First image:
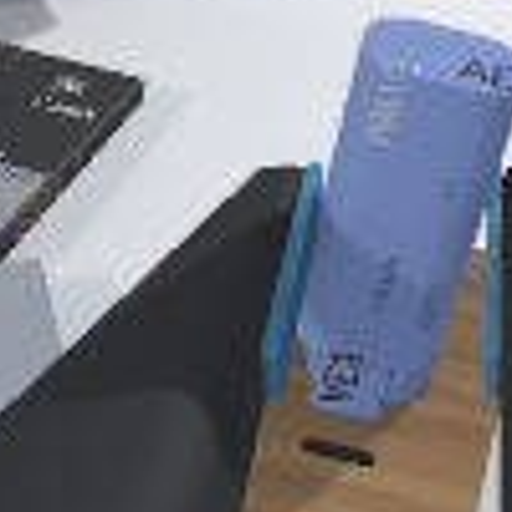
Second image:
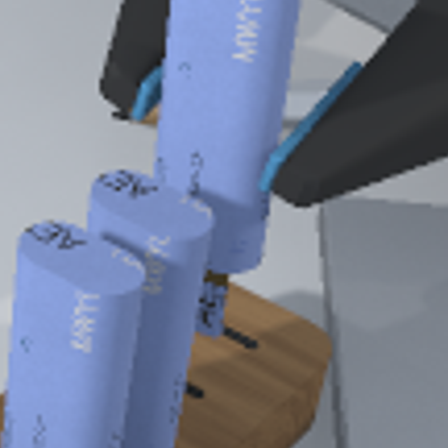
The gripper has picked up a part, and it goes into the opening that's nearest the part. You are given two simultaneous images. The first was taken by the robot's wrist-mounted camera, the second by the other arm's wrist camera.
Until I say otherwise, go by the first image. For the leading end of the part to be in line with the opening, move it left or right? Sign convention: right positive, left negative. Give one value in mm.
0.2
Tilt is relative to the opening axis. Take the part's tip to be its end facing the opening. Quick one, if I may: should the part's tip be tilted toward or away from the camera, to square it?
Toward
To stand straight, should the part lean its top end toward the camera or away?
away
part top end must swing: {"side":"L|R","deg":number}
{"side":"L","deg":4}
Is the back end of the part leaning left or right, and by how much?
Right, 4°
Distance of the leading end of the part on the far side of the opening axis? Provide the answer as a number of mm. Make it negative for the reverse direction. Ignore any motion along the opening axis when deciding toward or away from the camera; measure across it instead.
-1.9
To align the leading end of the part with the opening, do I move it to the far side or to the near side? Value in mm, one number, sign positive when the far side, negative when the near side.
1.9
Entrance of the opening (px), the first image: (339, 452)
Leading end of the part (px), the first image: (344, 408)
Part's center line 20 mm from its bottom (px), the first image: (381, 279)
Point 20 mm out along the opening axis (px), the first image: (362, 317)
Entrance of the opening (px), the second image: (177, 382)
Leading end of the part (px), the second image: (193, 327)
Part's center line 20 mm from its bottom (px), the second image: (210, 194)
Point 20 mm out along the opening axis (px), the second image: (197, 266)
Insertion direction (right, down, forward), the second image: [-0.07, 0.67, 0.74]
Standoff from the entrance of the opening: 8.7 mm
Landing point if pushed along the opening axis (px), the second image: (185, 375)
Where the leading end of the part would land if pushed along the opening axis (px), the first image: (334, 465)
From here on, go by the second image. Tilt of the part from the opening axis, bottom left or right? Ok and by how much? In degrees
2° right
